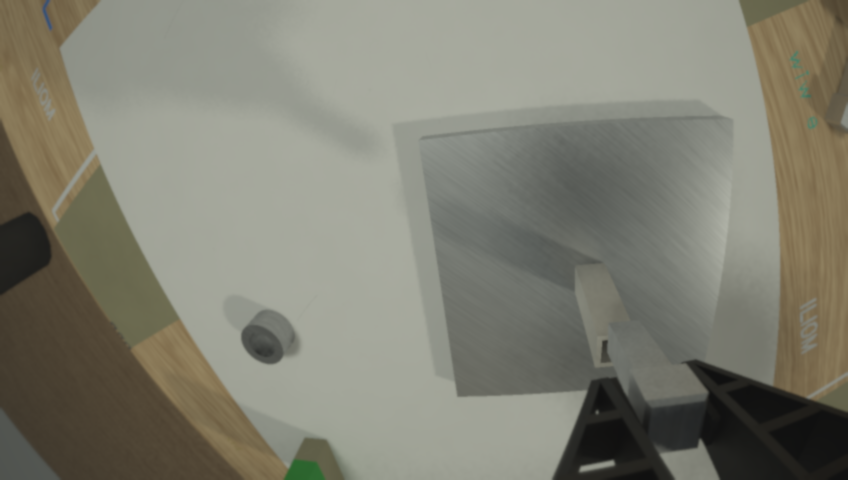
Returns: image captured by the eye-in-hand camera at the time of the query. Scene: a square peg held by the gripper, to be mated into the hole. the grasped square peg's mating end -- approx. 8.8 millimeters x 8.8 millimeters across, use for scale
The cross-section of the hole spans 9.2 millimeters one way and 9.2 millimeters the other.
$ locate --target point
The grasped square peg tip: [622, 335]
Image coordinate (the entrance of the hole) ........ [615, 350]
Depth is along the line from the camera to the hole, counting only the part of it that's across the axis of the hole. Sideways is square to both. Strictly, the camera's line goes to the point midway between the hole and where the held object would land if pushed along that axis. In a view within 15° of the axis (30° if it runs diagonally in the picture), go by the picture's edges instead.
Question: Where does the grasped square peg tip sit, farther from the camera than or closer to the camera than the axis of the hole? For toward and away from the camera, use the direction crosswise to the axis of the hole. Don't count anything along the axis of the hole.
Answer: Closer

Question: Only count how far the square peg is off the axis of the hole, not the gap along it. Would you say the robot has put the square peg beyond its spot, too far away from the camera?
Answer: No

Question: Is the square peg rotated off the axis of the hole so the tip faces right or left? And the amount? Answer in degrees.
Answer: 4° left

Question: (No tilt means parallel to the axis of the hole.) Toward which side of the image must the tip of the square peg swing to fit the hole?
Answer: Right

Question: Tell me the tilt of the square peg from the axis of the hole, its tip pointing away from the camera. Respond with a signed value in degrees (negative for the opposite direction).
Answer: 14

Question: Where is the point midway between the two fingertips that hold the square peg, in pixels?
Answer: [644, 383]

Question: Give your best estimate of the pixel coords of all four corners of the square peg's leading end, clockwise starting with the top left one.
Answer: [608, 322], [638, 319], [636, 349], [607, 351]

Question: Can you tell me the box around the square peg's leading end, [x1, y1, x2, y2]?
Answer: [607, 319, 638, 351]

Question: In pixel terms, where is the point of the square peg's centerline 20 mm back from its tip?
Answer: [640, 366]

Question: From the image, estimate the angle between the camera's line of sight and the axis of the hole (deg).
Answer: 40

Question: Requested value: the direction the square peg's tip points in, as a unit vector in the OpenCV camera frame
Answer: [0.21, -0.15, 0.97]

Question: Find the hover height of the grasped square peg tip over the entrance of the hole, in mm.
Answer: 11.8

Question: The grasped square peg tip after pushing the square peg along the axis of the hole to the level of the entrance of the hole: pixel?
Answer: [614, 313]

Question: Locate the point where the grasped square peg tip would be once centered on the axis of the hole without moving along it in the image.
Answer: [622, 374]

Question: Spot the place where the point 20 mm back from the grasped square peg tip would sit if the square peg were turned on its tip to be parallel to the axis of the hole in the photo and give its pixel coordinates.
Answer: [639, 383]
